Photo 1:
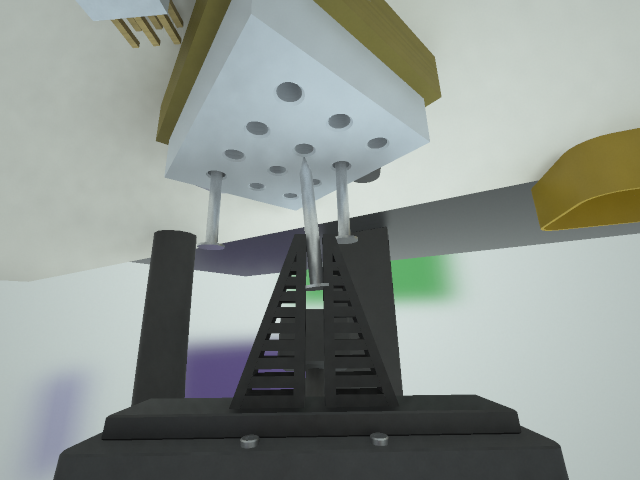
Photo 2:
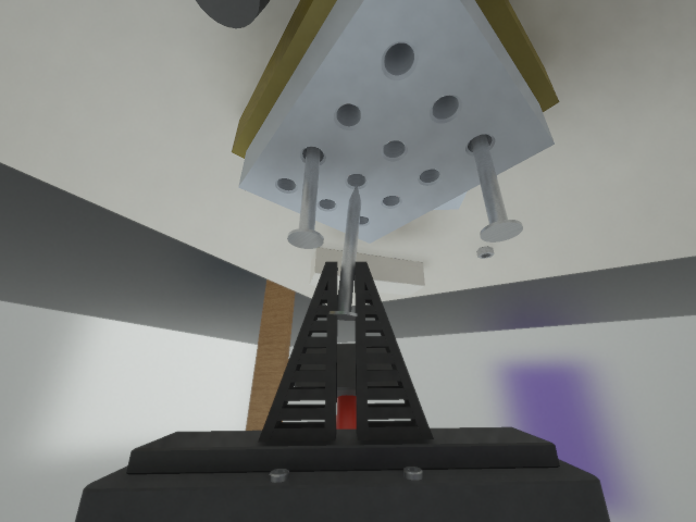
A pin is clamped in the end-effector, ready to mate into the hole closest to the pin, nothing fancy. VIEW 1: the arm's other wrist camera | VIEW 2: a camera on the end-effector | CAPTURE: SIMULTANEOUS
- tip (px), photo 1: (304,157)
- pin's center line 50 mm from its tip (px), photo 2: (344,301)
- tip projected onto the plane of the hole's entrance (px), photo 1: (304,151)
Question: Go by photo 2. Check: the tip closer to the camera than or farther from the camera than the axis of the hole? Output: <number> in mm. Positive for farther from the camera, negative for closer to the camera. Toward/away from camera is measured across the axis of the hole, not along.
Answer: -0.7
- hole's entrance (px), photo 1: (304,150)
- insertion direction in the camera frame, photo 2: [0.01, -0.92, 0.40]
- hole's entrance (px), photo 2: (356,182)
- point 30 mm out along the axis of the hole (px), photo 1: (304,217)
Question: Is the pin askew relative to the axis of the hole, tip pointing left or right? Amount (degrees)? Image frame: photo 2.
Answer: right, 5 deg
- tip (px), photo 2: (356,186)
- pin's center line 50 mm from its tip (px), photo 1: (316,272)
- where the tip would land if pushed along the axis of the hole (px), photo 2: (356,180)
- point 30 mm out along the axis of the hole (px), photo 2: (356,243)
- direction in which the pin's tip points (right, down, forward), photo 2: [0.09, -0.93, 0.36]
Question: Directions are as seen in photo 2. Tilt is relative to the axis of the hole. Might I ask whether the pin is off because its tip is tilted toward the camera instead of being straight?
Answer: Yes
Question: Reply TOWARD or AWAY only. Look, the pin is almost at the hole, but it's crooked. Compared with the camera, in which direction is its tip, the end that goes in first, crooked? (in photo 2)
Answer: TOWARD
